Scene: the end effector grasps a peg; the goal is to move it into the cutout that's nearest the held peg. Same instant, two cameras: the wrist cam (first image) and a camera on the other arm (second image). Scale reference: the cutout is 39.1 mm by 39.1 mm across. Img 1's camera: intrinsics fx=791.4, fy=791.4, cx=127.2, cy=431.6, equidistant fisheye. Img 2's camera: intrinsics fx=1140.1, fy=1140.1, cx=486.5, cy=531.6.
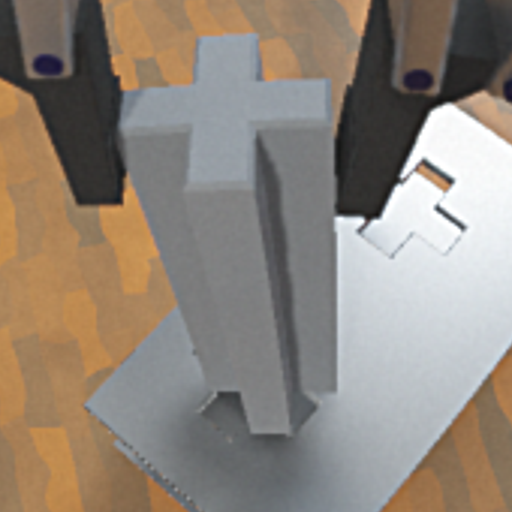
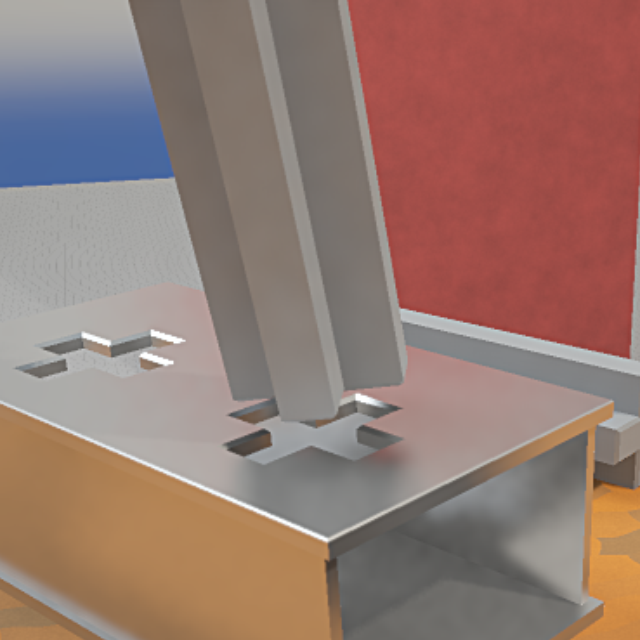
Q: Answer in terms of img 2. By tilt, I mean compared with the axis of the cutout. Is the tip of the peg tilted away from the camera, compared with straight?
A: Yes
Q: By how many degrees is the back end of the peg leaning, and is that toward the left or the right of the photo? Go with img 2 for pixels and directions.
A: 7°, toward the left.
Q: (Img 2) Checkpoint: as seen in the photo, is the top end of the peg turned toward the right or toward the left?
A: left
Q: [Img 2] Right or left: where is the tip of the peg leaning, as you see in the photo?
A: right
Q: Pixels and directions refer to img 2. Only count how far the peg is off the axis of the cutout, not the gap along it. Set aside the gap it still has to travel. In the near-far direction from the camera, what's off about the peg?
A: It's too far from the camera.
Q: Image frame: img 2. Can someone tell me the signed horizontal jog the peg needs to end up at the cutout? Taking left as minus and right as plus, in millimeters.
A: -2.7 mm
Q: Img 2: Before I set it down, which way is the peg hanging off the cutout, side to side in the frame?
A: Right
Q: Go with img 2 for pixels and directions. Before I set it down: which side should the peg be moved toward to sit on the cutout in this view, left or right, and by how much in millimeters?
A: Left, 2.7 millimeters
